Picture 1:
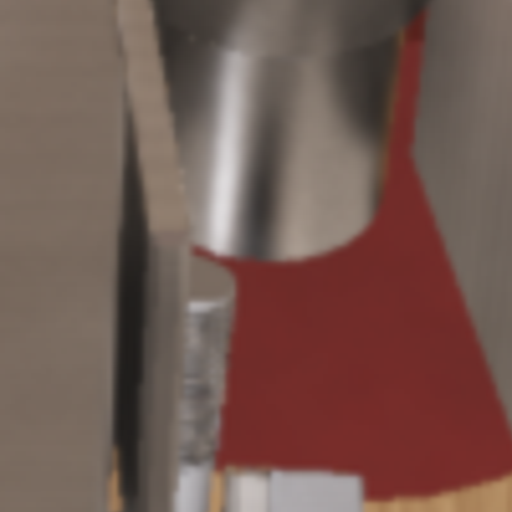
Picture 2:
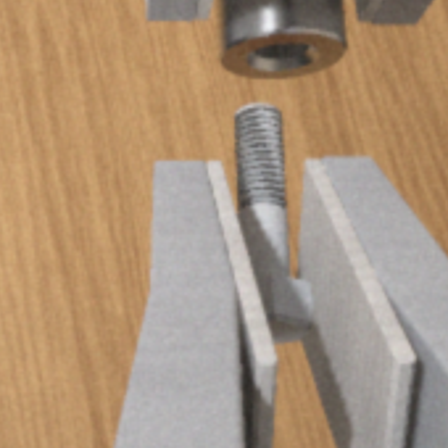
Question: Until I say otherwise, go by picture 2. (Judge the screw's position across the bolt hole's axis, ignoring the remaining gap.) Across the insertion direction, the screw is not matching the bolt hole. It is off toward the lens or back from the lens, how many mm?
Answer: Toward the lens, 2.0 mm.
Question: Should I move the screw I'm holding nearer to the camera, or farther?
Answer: I should move it farther.
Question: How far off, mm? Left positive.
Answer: 3.5 mm
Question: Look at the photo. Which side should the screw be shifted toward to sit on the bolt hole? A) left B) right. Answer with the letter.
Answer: B
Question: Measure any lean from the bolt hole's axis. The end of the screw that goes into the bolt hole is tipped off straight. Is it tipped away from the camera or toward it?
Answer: away
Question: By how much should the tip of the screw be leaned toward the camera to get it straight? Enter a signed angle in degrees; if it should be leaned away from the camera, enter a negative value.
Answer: 10°
